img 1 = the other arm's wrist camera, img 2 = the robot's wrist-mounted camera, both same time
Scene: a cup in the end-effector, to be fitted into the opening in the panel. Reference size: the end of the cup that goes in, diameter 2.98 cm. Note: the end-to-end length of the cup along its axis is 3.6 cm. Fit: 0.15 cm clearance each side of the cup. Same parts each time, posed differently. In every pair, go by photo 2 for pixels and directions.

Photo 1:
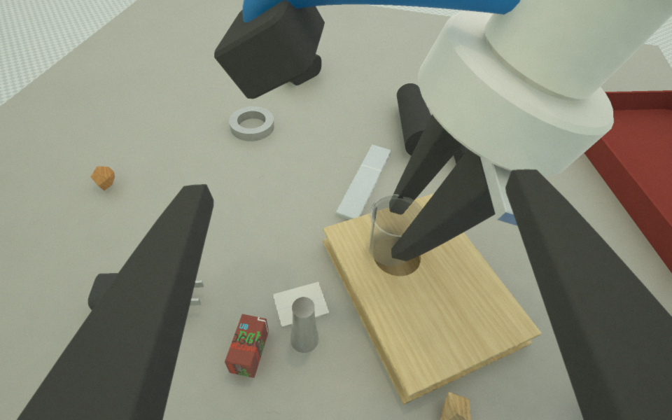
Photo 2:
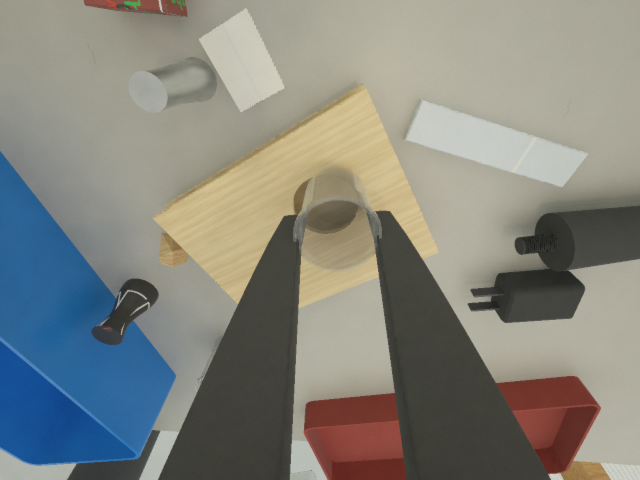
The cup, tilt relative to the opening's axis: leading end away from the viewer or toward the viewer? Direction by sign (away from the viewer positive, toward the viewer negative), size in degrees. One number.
0

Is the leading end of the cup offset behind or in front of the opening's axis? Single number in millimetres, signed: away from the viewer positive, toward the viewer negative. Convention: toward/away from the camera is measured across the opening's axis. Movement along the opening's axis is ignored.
-5.3
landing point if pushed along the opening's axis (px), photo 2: [335, 196]
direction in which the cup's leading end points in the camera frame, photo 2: [0.02, -0.54, 0.84]
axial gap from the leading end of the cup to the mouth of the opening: 0.9 mm

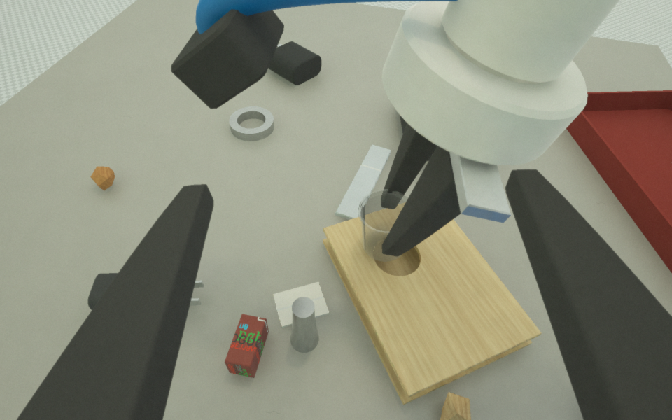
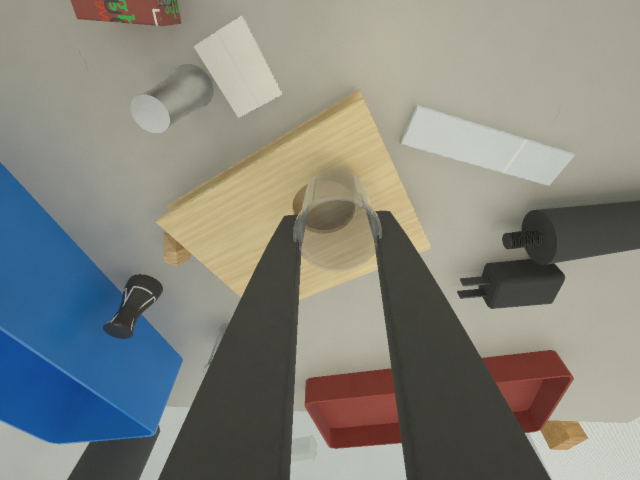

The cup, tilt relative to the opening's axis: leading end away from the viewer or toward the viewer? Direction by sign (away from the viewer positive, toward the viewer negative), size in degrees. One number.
6

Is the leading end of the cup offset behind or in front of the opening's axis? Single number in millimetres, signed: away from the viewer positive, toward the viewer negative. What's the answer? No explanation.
-9.2
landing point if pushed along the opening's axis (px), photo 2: [335, 192]
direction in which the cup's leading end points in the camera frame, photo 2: [0.02, -0.54, 0.84]
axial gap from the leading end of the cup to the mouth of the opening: 4.5 mm

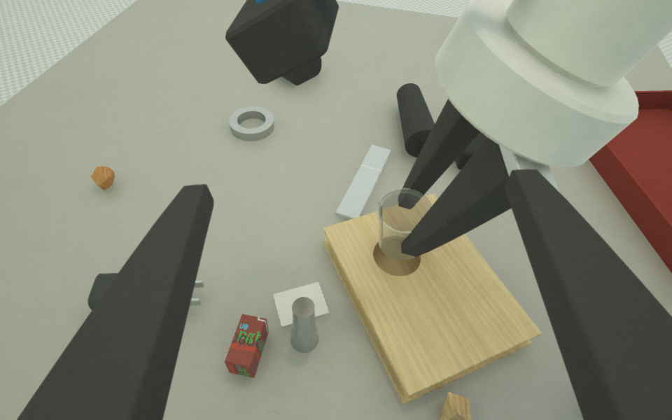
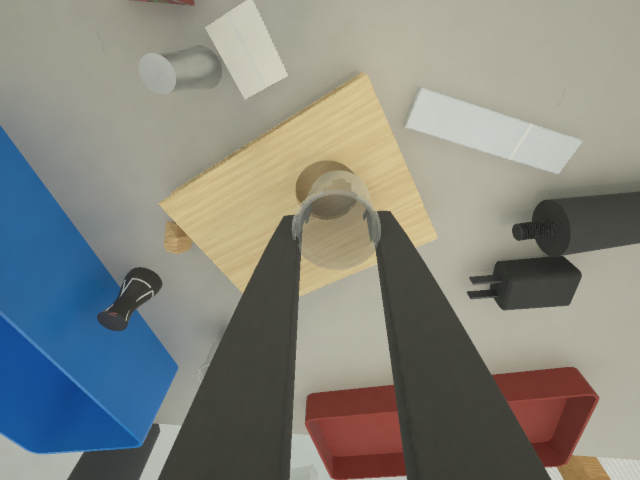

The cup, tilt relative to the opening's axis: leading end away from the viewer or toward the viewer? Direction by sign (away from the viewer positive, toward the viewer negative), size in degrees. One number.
5

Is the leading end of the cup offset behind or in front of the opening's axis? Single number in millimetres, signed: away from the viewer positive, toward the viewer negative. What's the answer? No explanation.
1.3
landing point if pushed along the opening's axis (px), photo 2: [338, 193]
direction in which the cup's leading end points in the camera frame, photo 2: [0.09, -0.45, 0.89]
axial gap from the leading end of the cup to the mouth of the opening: 8.2 mm

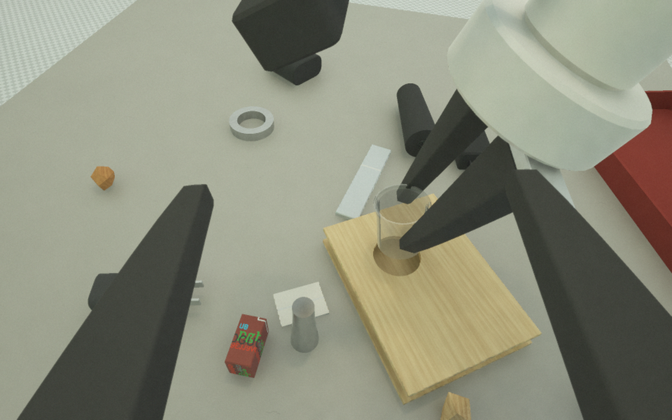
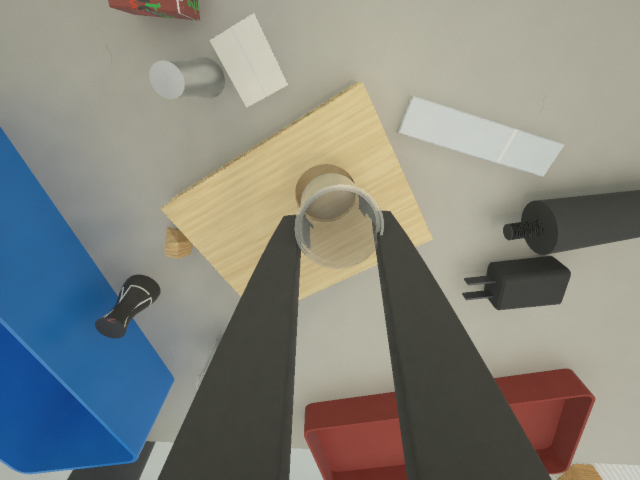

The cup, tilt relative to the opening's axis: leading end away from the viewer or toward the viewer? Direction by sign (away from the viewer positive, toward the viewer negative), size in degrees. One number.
7

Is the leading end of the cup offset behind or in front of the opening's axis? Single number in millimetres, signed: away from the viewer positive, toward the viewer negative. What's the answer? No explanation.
-0.1
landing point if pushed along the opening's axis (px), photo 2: [330, 194]
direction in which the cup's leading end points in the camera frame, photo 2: [-0.06, -0.38, 0.92]
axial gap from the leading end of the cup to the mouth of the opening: 12.9 mm
